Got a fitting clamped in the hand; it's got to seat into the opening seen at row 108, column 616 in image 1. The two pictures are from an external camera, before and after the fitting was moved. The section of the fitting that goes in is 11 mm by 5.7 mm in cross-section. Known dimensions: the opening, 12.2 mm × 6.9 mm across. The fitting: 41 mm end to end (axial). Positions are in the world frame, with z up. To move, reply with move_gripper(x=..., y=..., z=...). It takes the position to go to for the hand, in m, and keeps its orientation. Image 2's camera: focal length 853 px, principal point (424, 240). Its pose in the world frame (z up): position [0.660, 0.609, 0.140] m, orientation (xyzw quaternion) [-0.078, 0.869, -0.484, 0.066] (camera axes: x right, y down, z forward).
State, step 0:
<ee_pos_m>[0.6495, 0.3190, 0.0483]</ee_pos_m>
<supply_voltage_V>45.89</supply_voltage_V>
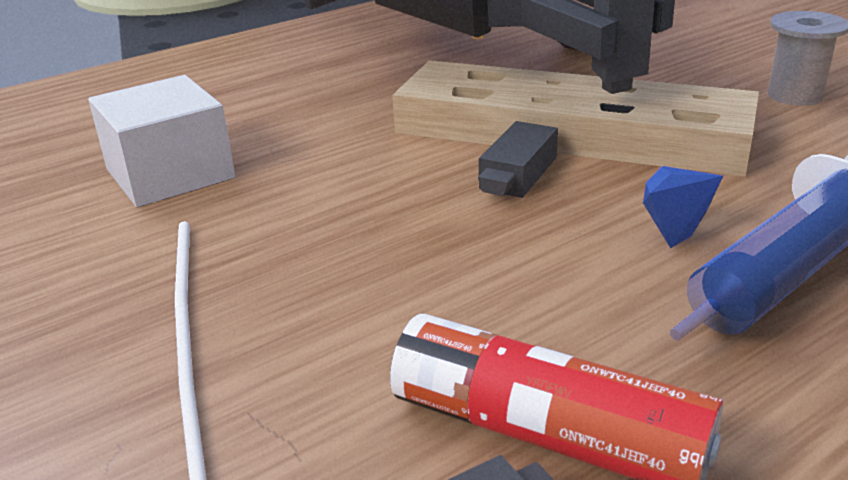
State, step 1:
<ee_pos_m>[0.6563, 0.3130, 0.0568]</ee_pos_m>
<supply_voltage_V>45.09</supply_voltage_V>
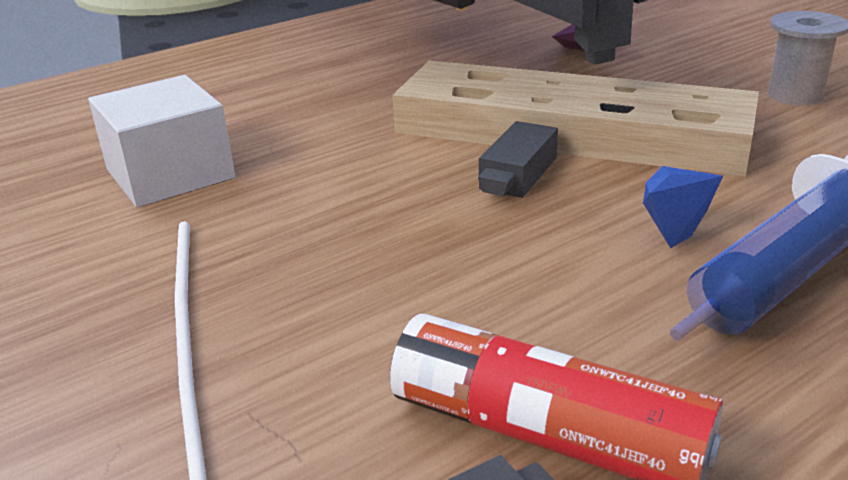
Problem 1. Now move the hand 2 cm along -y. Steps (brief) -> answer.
Now at [0.6563, 0.3130, 0.0568]
Move by [0.0000, -0.0200, 0.0000]
x: 0.6563 + 0.0000 = 0.6563
y: 0.3130 - 0.0200 = 0.2930
z: 0.0568 + 0.0000 = 0.0568
Answer: move_gripper(x=0.6563, y=0.2930, z=0.0568)
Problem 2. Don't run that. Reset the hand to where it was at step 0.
move_gripper(x=0.6495, y=0.3190, z=0.0483)
